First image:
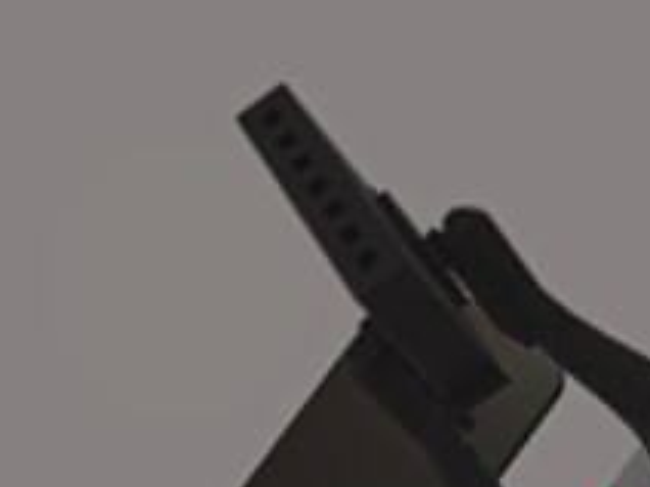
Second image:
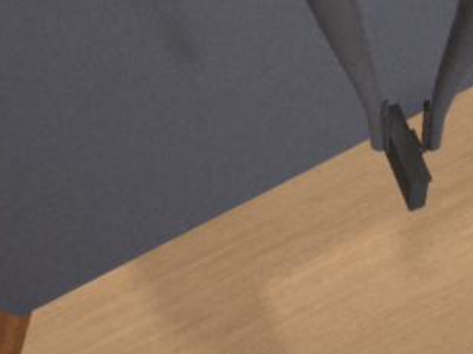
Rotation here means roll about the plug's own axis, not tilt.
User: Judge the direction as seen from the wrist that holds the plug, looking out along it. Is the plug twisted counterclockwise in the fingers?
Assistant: yes
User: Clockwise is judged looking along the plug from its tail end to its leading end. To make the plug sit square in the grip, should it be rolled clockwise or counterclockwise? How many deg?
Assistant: clockwise, 21°
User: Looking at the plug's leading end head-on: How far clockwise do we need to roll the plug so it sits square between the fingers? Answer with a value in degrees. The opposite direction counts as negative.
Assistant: -21
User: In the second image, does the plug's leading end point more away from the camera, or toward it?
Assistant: away
